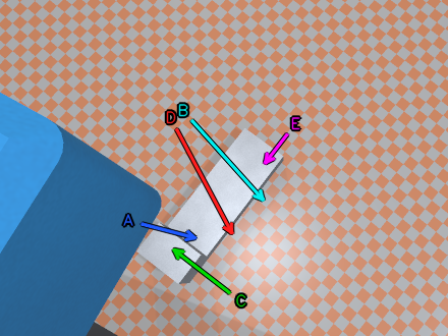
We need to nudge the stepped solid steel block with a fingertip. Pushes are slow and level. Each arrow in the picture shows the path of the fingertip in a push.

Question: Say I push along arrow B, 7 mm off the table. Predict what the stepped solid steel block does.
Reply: It slides, and turns clockwise by about 45° (seen from above).
